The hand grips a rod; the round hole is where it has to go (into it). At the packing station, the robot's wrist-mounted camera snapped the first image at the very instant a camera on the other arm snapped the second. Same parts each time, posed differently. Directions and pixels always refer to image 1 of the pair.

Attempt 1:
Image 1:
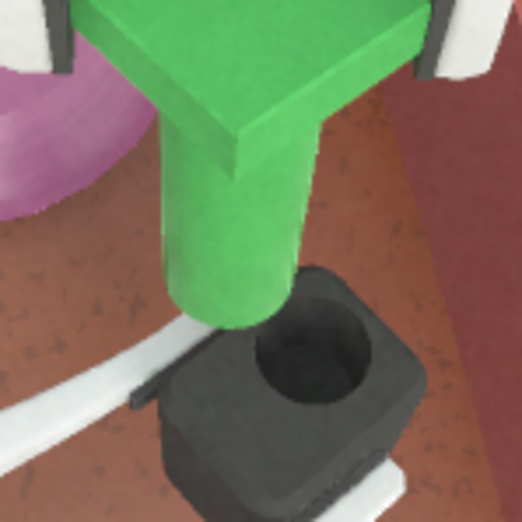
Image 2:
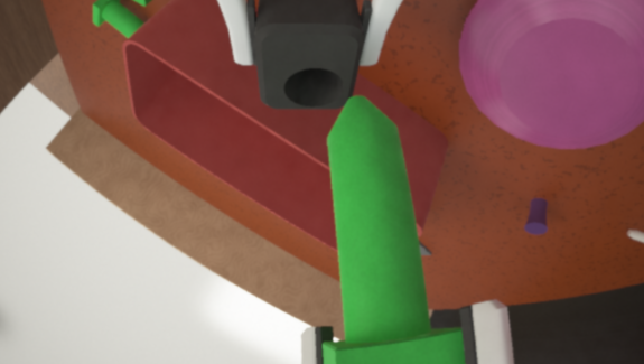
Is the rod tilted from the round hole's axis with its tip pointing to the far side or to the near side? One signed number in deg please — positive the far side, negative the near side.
-4
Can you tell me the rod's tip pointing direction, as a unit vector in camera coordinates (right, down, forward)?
[-0.02, 0.49, 0.87]

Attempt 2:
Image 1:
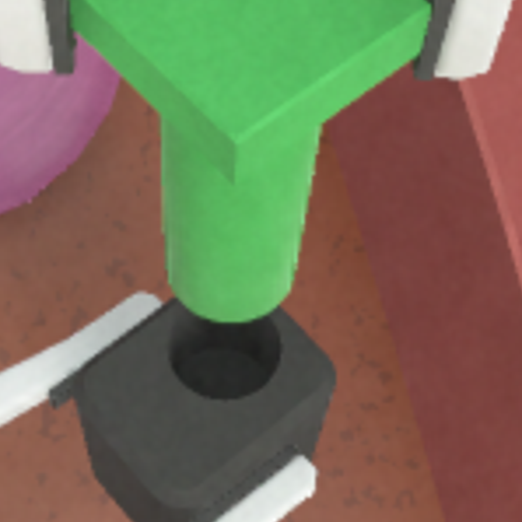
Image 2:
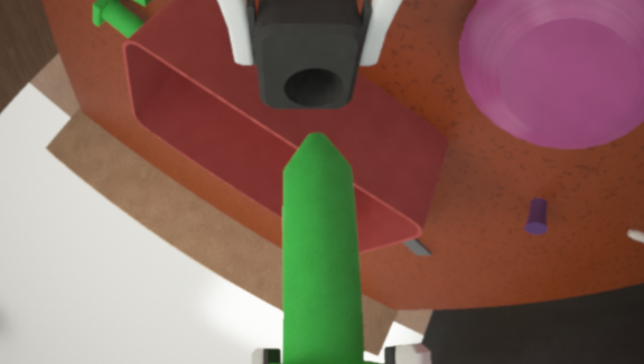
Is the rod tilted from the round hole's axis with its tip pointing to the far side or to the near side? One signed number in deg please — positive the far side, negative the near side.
0
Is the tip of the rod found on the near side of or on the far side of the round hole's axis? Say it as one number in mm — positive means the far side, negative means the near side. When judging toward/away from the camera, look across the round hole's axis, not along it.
0.0
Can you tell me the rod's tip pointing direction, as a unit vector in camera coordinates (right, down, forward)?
[-0.01, 0.46, 0.89]

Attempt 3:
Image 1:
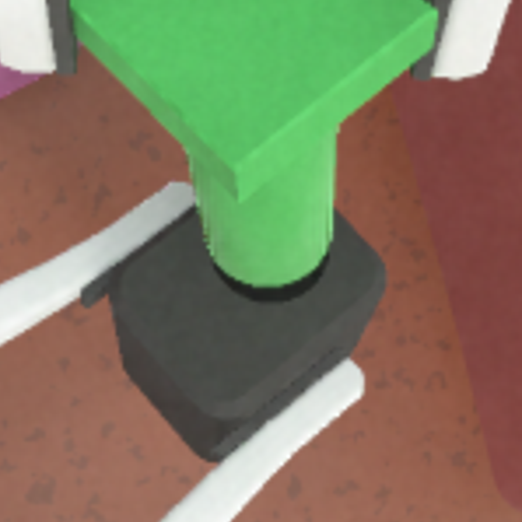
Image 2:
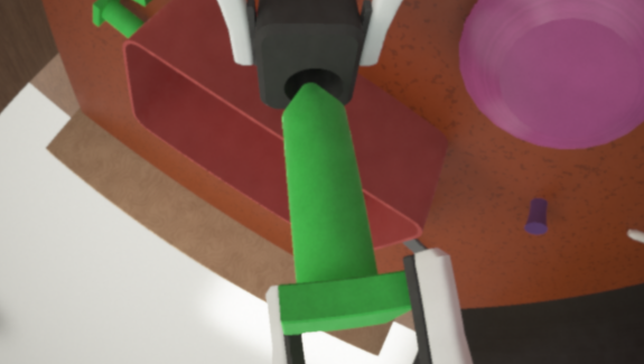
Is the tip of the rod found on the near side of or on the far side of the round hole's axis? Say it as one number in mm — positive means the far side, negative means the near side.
-1.9
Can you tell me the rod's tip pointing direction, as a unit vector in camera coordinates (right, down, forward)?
[0.09, 0.35, 0.93]

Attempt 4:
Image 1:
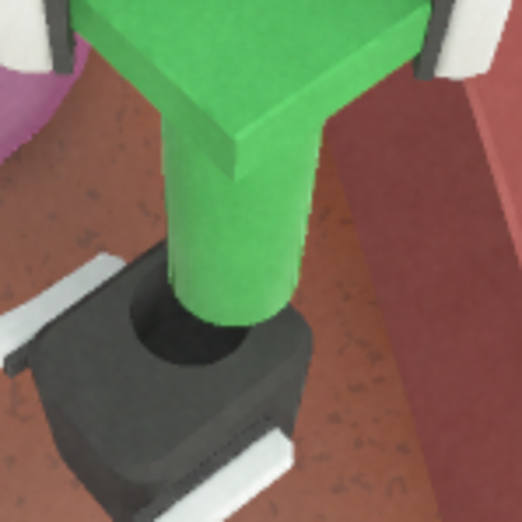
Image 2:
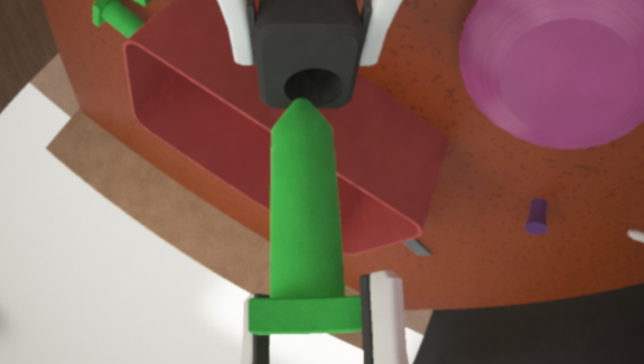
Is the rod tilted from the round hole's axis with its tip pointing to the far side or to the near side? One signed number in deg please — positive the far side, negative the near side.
-1
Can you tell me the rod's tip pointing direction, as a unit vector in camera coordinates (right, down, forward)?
[0.00, 0.48, 0.88]

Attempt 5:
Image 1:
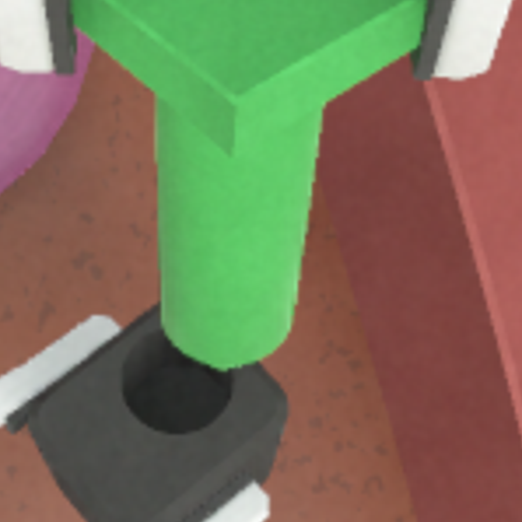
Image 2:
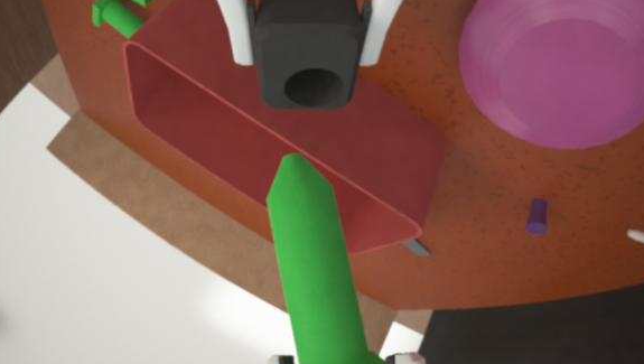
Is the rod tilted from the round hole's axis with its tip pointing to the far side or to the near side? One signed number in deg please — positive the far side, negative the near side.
-14
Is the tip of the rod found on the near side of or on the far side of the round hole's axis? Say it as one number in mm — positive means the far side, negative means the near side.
-3.0
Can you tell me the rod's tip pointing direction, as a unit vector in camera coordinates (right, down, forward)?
[-0.02, 0.60, 0.80]
